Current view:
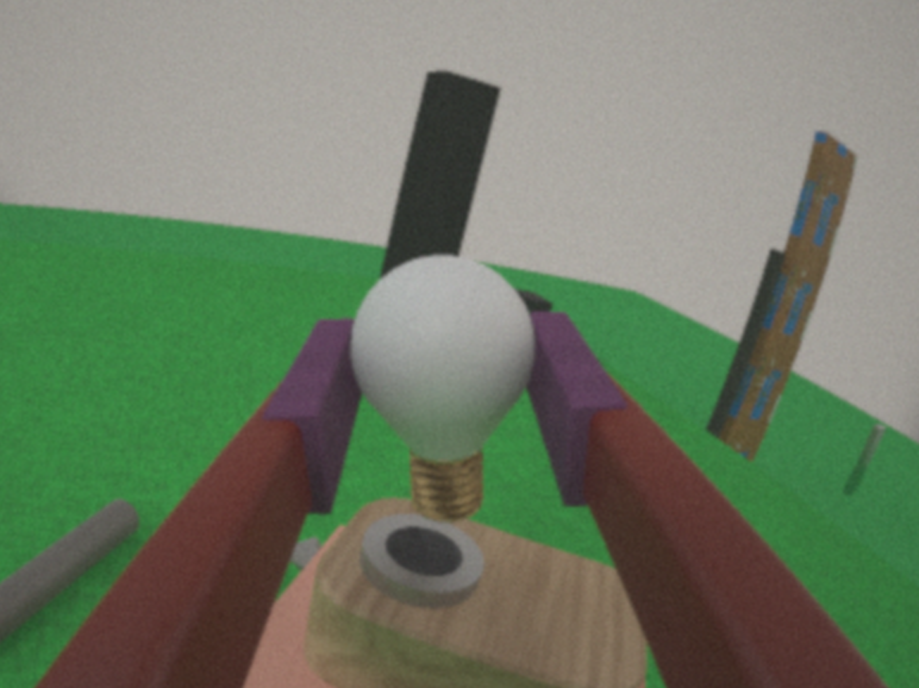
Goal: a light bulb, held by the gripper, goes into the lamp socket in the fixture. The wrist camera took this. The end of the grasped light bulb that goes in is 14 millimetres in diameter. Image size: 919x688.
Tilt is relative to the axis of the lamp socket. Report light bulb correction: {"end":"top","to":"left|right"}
{"end":"top","to":"right"}

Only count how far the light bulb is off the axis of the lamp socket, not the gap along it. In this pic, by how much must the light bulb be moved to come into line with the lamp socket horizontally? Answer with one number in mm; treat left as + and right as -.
+1.7 mm

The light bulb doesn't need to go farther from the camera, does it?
No, it doesn't.

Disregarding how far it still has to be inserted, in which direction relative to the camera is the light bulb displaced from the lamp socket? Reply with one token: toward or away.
away

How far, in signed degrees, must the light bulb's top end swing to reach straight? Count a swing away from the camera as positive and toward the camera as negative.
+5°

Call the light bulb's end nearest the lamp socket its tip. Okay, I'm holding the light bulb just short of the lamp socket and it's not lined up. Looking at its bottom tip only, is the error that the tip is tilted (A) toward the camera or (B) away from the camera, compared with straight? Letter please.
B

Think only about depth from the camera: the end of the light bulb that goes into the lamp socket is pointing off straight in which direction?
Away from the camera
